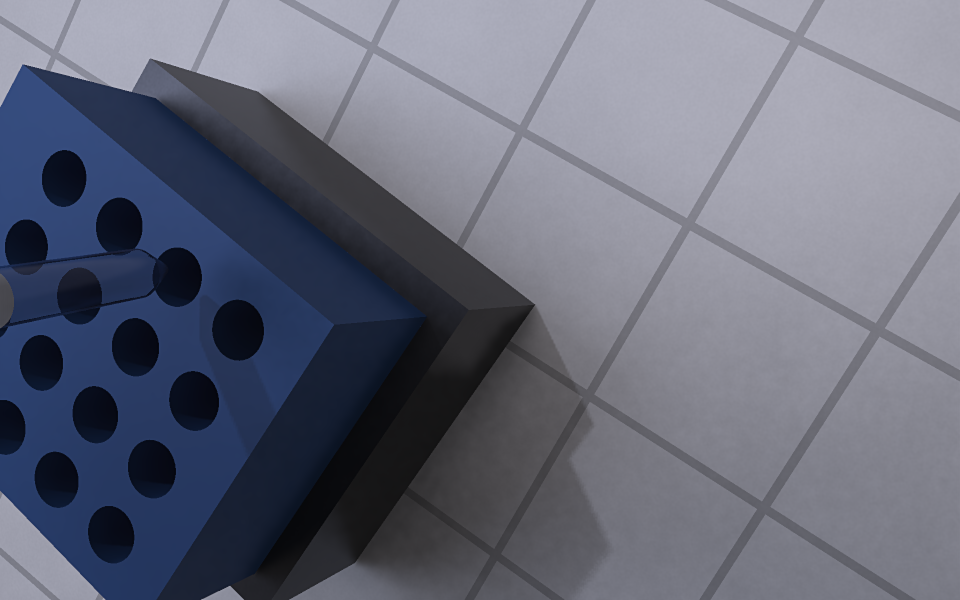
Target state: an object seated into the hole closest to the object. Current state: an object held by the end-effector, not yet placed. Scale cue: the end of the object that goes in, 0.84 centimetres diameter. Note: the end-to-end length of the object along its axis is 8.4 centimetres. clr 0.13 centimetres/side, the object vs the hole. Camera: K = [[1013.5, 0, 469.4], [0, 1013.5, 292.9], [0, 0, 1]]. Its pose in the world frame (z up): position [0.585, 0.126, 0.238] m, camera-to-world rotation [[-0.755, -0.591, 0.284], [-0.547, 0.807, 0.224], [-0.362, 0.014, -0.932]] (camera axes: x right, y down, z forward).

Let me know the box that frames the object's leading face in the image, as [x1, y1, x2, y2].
[157, 263, 168, 275]
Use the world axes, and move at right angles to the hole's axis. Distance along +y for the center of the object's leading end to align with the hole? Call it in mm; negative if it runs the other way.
3.1
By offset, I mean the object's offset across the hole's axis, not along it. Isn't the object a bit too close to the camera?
Yes
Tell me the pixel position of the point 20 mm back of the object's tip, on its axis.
(89, 281)
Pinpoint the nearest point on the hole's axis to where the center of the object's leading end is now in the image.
(146, 277)
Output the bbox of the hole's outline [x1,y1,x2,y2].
[152, 247, 201, 306]
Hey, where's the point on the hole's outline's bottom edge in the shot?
(176, 306)
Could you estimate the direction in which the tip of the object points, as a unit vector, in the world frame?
[0.13, -0.04, -0.99]
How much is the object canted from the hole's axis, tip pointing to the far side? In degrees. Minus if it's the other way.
5
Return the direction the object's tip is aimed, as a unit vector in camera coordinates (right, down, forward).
[0.28, -0.12, 0.95]
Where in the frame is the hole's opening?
(176, 277)
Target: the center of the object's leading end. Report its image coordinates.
(163, 269)
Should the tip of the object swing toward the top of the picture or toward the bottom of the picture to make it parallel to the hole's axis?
Down
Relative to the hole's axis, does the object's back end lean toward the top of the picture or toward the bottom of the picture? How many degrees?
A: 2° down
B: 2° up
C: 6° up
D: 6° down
D
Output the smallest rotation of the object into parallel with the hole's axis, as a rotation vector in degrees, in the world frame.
[2, 8, 0]
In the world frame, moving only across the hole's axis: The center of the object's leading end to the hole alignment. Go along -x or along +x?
+x
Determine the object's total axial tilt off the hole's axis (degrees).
8°
